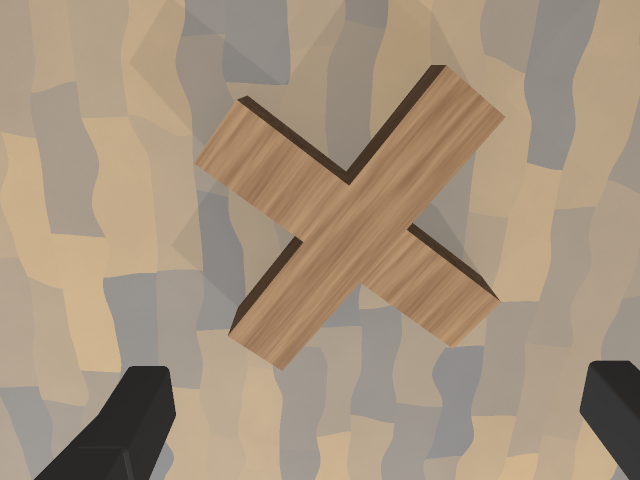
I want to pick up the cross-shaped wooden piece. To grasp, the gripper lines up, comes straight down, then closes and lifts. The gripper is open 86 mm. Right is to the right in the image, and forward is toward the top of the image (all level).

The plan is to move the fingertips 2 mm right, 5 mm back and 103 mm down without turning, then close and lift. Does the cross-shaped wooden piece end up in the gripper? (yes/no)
yes

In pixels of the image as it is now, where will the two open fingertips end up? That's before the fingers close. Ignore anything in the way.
(253, 243) and (460, 240)

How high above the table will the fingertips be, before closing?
22 mm

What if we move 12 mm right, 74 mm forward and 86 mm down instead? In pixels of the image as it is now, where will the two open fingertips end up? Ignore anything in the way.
(265, 34) and (530, 29)

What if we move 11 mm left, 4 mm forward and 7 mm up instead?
(103, 399) and (547, 394)
